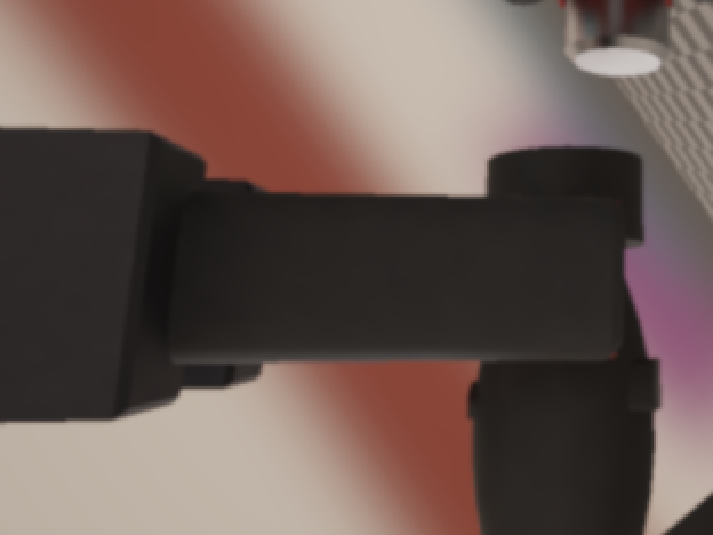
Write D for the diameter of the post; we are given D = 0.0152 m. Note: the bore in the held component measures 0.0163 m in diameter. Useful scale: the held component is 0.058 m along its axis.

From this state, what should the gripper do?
Tilt the held component's back end 3° left and 3° toward the camera, pivoting on its leading end. Move the held component 6.7 mm right and 2.3 mm away from the camera. Then slide it straight on.
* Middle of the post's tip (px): (617, 62)
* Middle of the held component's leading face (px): (565, 160)
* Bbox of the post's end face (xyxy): [574, 48, 660, 75]
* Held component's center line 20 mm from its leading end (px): (564, 311)
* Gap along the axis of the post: 15.0 mm
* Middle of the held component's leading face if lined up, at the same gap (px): (613, 165)
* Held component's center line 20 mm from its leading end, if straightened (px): (557, 311)
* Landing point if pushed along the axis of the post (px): (570, 55)
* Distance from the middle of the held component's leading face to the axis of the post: 7.0 mm
